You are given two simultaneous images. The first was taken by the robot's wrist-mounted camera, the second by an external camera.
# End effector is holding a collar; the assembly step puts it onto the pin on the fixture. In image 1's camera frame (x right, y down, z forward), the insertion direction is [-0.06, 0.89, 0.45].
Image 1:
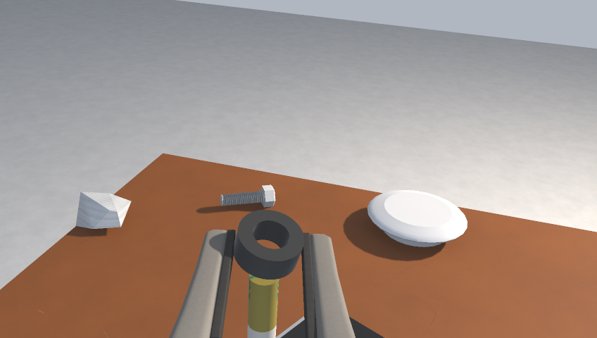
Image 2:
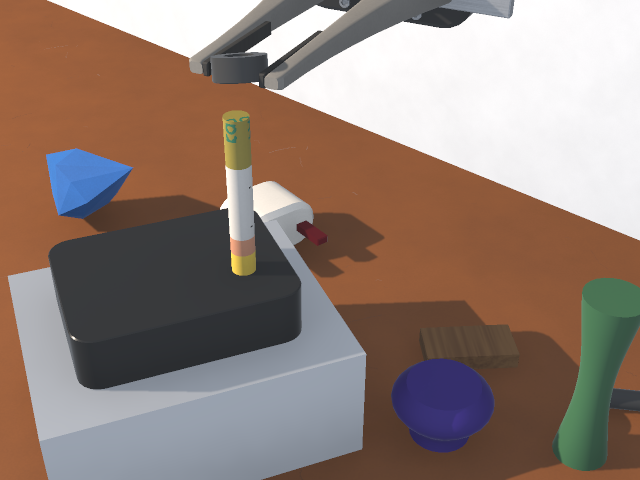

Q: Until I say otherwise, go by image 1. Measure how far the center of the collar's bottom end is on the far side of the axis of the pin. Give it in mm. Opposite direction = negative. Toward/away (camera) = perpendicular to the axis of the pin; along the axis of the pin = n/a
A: -4

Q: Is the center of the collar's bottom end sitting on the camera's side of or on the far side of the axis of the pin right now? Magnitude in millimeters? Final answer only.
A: camera's side, 4 mm

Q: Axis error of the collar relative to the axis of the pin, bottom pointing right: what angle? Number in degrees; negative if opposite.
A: -10

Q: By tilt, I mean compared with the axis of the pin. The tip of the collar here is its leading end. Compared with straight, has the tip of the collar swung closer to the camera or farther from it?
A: farther
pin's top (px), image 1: (264, 275)
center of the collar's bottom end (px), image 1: (265, 253)
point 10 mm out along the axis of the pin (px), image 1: (265, 248)
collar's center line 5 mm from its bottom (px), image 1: (269, 242)
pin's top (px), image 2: (236, 116)
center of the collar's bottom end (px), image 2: (240, 80)
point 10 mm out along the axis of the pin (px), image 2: (234, 88)
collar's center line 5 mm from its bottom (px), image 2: (239, 65)
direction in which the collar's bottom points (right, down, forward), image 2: [0.05, 0.96, 0.29]
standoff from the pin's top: 11 mm
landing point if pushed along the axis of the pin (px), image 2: (242, 111)
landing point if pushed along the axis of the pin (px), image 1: (264, 284)

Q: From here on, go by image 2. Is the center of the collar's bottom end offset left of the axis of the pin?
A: no
